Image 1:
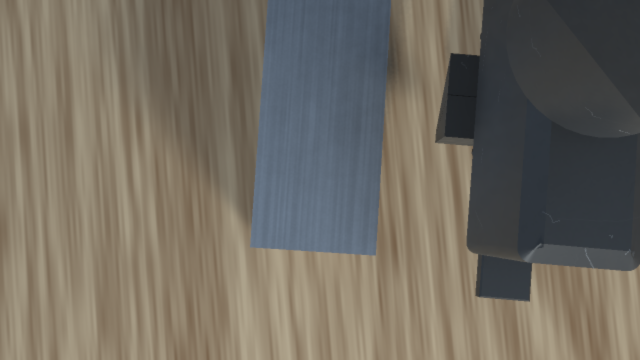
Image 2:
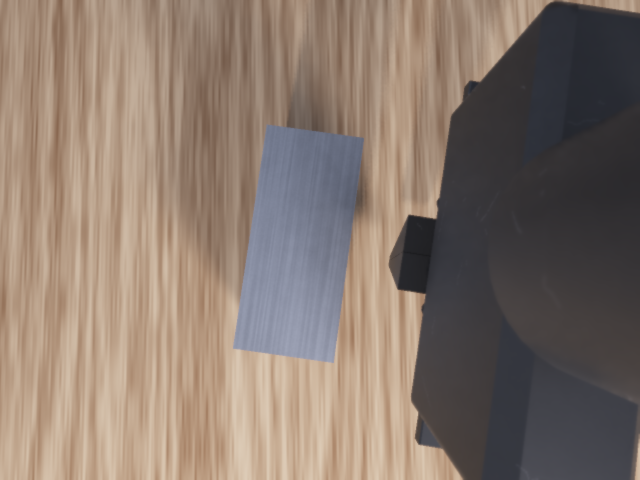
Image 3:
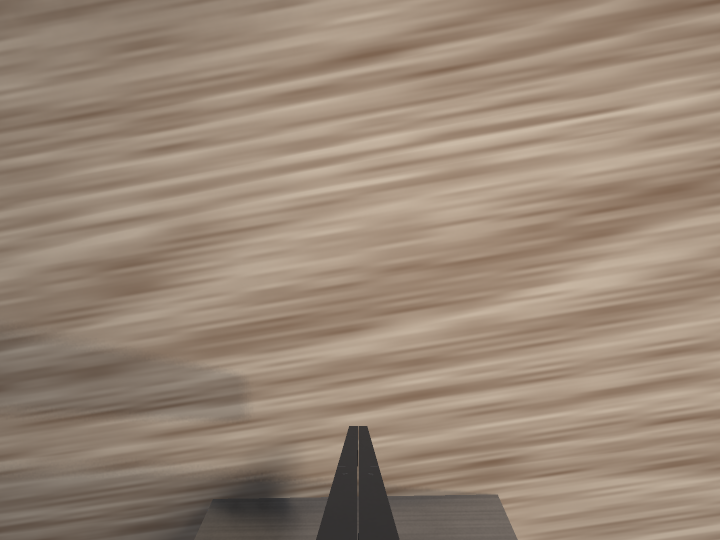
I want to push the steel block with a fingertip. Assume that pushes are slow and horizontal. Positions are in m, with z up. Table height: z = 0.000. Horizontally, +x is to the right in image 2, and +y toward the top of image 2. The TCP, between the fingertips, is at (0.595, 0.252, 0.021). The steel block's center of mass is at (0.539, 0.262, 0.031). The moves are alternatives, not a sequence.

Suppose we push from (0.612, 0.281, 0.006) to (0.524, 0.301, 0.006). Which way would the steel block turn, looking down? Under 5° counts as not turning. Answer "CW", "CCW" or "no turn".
CCW

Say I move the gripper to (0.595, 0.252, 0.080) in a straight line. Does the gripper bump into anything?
No

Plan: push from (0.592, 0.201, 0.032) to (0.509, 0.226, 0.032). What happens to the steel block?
It slides, and turns clockwise by about 45° (seen from above).

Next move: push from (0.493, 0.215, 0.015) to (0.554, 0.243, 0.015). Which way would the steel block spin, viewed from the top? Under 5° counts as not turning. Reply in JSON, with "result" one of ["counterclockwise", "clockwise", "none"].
{"result": "counterclockwise"}

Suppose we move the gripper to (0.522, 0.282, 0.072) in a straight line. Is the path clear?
No.

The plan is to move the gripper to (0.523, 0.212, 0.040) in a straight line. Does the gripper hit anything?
Yes
